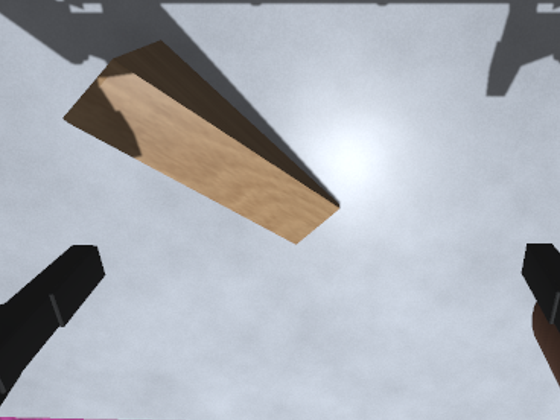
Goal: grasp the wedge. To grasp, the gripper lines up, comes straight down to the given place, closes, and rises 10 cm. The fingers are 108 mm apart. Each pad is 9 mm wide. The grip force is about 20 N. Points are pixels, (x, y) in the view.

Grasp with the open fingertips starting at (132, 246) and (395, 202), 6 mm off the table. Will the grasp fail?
Yes
